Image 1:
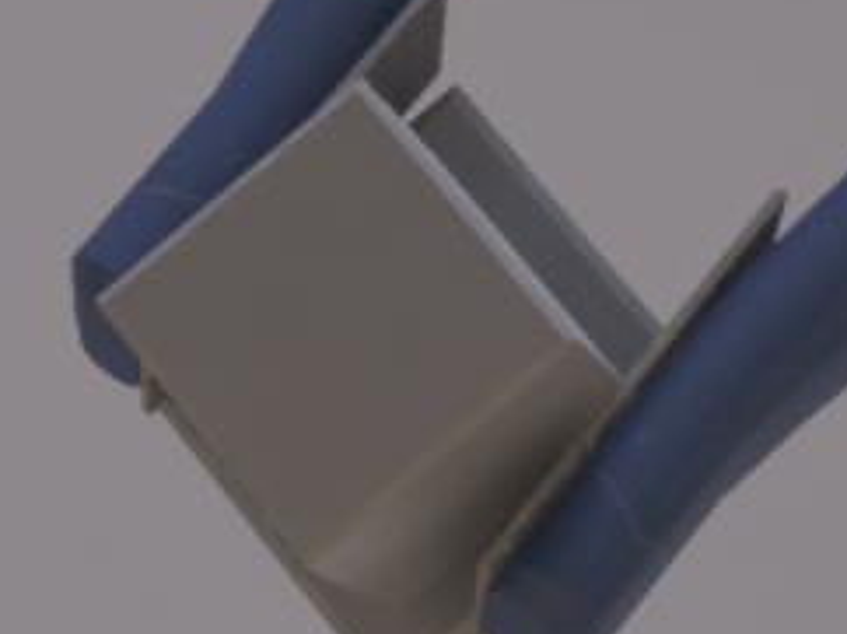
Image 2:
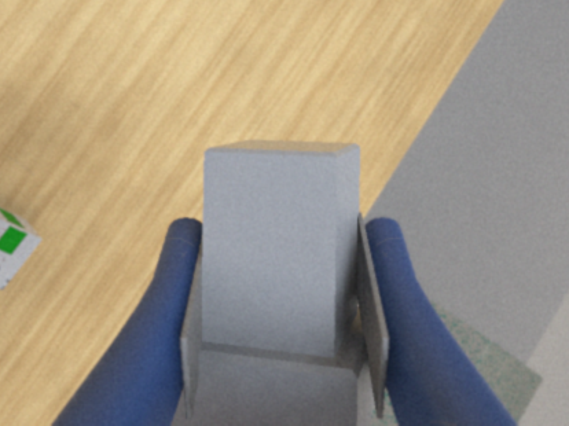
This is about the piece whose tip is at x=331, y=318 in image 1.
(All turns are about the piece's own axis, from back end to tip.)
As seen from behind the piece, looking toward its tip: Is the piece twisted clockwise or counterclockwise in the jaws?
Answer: counterclockwise
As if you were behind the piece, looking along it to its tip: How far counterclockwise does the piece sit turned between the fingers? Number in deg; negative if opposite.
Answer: 16
